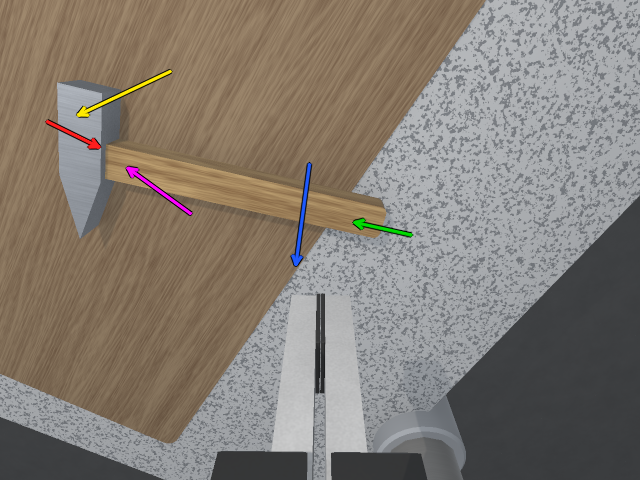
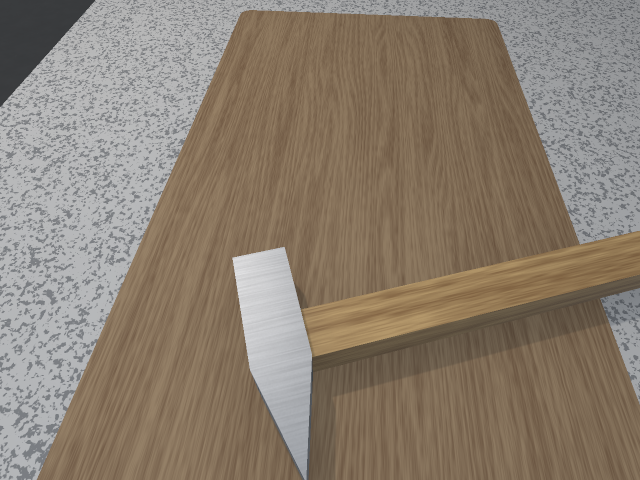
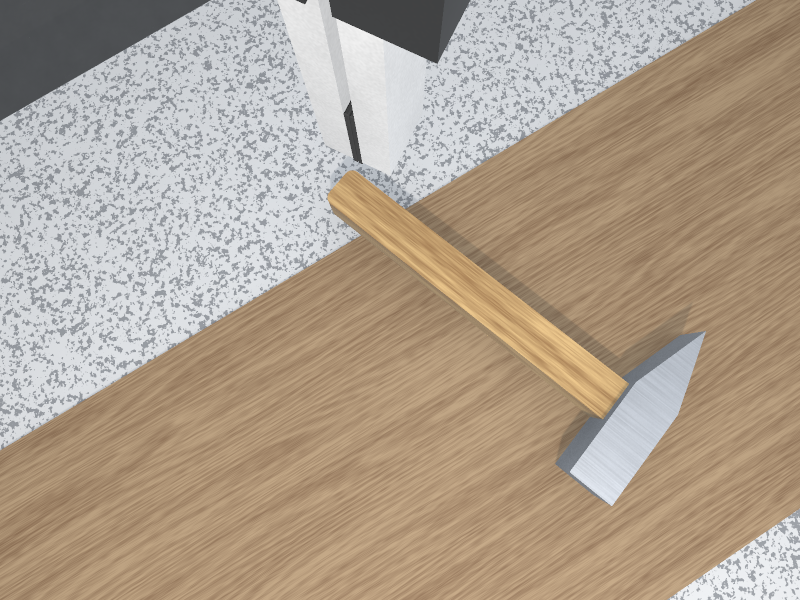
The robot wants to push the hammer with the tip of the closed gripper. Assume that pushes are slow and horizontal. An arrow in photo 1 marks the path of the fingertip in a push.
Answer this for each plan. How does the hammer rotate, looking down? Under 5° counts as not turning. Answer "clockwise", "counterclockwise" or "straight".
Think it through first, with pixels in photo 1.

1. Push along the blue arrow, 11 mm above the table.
Center of mass: (108, 154)
Path: (309, 164) to (295, 264)
Looking along the push, its line passes 141 mm left of the center of mass.
Pushing on the left turns it clockwise.
Answer: clockwise
